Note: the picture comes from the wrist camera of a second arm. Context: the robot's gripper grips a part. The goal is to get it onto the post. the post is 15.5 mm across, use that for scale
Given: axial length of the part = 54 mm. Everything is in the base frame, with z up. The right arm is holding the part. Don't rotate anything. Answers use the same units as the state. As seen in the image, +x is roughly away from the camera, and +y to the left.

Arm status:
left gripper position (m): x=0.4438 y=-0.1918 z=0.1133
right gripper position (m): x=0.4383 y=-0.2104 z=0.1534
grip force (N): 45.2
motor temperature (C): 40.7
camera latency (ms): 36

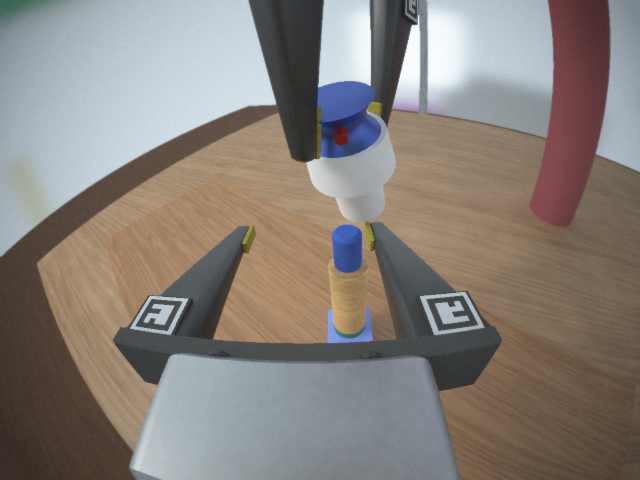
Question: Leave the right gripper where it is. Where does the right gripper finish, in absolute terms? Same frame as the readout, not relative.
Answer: x=0.4383 y=-0.2104 z=0.1534
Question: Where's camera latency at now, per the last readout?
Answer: 36 ms
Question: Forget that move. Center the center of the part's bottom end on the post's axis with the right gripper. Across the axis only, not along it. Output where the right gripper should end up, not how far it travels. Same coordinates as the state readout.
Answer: x=0.4429 y=-0.2029 z=0.1534
